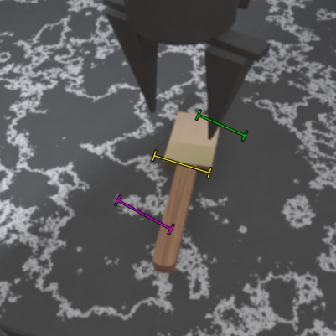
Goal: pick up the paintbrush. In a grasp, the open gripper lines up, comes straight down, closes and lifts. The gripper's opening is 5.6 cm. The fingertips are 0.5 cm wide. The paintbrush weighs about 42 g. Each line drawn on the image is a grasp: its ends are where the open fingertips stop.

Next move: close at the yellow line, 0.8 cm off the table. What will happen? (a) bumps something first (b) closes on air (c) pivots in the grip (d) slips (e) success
e
